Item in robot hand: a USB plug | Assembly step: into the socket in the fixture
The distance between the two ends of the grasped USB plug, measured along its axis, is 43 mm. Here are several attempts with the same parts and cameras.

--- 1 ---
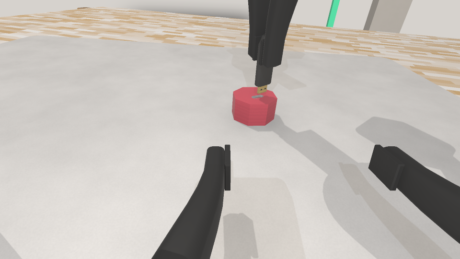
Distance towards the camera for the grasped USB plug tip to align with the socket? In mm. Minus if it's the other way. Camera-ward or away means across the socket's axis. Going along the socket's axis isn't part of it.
1.9
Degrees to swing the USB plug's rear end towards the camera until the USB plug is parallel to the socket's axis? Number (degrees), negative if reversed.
-7
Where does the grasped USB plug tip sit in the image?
[261, 92]

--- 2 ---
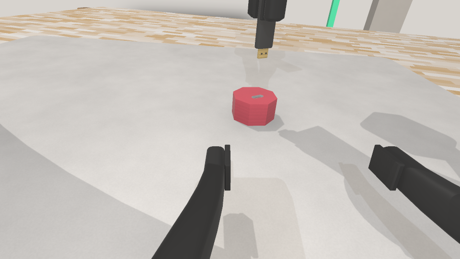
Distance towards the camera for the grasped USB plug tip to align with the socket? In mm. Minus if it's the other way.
0.0
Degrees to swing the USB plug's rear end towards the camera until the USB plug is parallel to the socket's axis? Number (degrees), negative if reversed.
0
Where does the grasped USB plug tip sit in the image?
[262, 57]

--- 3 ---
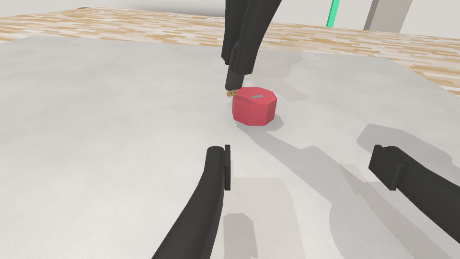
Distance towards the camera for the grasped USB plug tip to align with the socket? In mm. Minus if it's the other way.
-2.3
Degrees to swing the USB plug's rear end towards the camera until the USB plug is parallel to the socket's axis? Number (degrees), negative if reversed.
-12
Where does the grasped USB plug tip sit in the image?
[231, 95]

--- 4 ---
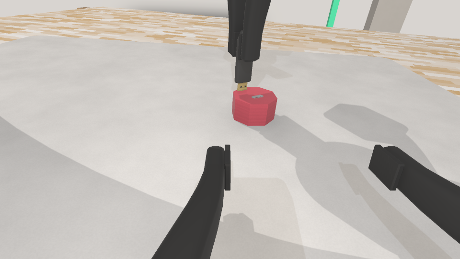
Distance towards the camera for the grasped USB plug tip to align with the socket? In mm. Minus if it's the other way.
1.4
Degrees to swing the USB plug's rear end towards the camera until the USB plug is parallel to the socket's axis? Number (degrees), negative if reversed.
0
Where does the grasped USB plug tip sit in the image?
[242, 90]

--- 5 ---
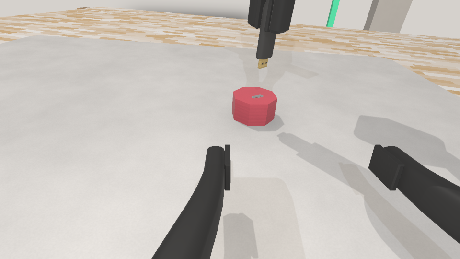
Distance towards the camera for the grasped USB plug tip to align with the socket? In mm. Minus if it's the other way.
-6.4
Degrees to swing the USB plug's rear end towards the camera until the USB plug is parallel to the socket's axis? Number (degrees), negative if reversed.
-3
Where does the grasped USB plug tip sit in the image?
[262, 67]

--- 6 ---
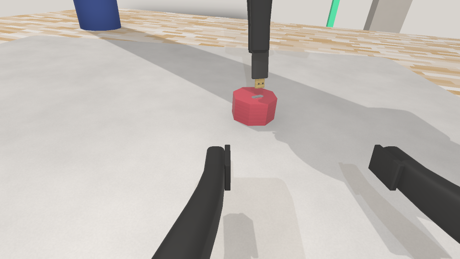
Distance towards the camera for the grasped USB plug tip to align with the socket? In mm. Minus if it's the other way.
-1.4
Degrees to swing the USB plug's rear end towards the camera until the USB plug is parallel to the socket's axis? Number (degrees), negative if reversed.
13
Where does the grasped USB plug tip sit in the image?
[259, 87]
